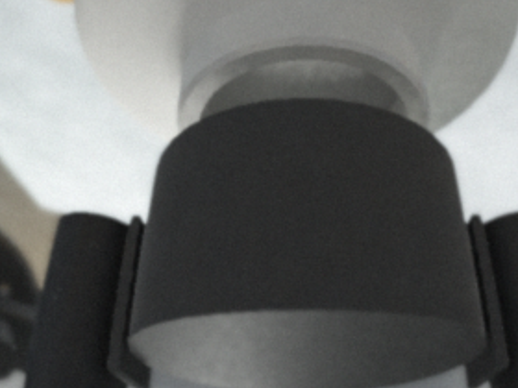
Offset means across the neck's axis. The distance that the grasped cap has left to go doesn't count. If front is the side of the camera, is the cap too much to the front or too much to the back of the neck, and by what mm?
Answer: Too much to the back, 1 mm.

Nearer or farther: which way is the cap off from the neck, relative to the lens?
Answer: Farther

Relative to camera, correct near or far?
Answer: Near

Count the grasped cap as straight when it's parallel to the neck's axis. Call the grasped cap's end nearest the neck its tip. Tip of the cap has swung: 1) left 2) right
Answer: 2

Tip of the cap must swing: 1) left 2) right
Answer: 1

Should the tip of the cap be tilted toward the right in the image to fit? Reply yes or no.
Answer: no
